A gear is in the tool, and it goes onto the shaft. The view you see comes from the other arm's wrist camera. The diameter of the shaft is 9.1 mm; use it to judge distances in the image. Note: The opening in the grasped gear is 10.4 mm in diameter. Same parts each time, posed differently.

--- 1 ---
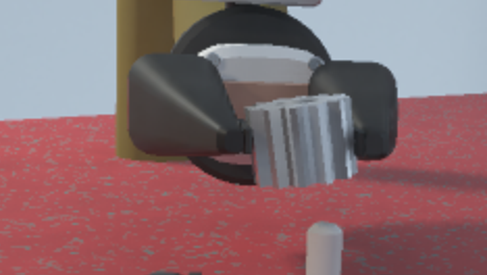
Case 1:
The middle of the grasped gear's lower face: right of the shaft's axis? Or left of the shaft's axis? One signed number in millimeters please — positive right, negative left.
-5.3

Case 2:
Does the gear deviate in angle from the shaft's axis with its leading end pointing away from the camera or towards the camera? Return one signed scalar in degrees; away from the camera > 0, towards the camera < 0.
1

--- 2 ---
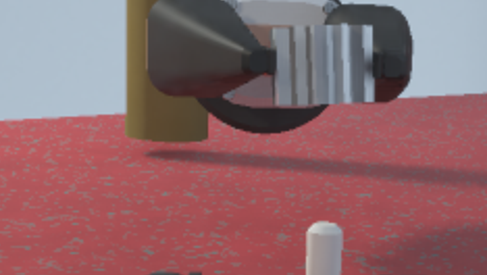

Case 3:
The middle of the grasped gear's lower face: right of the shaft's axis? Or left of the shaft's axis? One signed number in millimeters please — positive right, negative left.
-1.9

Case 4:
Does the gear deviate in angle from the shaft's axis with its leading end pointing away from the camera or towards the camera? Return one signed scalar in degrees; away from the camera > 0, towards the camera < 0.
-4

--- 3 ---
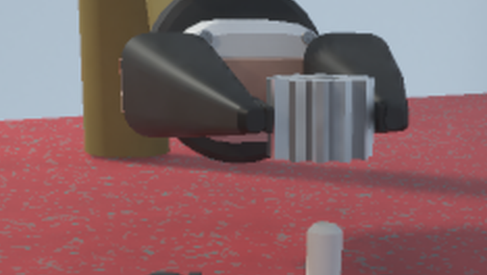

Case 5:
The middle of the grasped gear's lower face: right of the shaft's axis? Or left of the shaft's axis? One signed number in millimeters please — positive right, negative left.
-2.1

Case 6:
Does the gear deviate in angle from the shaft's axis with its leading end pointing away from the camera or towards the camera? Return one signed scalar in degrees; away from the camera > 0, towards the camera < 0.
1

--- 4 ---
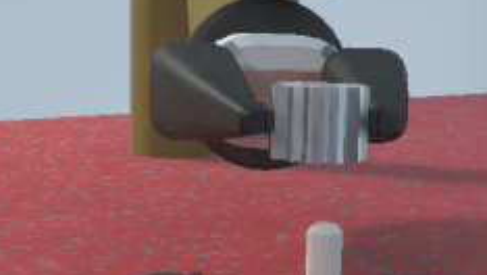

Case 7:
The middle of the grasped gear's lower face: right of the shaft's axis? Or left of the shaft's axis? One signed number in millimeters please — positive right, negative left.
-2.8

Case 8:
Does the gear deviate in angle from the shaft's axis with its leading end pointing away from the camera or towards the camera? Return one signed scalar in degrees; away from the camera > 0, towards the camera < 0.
-1
